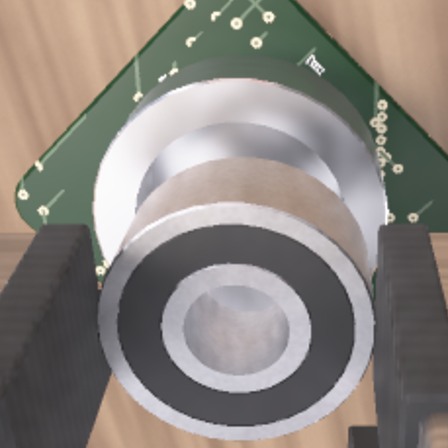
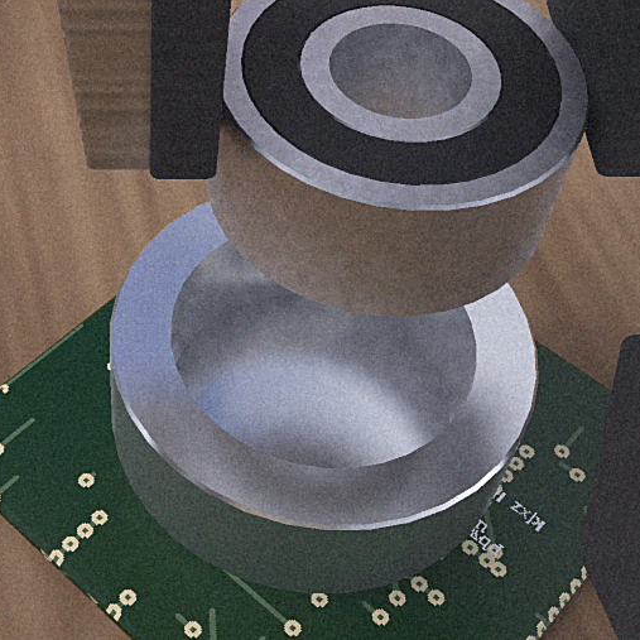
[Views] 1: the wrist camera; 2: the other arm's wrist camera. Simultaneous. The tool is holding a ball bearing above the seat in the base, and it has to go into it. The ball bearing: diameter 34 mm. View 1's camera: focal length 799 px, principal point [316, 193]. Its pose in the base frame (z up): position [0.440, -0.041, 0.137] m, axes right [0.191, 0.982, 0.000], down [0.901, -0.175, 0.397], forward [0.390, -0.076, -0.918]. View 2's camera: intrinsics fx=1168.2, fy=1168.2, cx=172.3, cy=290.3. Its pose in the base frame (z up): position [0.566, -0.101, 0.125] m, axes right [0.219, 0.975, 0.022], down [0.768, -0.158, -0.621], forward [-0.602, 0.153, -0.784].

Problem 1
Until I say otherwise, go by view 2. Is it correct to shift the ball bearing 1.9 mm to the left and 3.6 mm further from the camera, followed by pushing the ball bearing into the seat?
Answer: No. That move goes the wrong way. Move the ball bearing 1.9 mm to the left and 3.6 mm nearer to the camera. Then push it straight in.
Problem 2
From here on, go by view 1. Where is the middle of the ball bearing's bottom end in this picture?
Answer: [246, 272]
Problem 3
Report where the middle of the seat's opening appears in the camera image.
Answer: [240, 222]
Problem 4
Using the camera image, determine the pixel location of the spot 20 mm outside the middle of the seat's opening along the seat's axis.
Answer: [228, 283]
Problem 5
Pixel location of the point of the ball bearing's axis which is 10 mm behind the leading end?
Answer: [239, 310]
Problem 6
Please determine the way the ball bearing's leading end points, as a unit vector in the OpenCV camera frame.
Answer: [0.00, -0.40, 0.92]
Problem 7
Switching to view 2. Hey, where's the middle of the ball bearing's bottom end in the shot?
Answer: [374, 181]
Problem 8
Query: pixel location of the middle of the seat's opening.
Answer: [323, 334]
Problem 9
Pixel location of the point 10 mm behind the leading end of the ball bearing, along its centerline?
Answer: [391, 107]
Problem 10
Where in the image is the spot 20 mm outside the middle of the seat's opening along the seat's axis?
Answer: [347, 216]
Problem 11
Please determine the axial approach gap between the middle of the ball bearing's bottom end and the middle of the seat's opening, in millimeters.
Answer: 22.0 mm
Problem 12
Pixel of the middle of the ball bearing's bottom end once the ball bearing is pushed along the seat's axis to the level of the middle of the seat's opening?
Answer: [344, 313]
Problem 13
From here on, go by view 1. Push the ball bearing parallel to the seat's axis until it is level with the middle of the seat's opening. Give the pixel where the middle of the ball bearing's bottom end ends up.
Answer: [257, 206]
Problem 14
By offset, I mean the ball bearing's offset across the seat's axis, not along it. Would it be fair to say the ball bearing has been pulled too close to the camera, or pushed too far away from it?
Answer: pulled
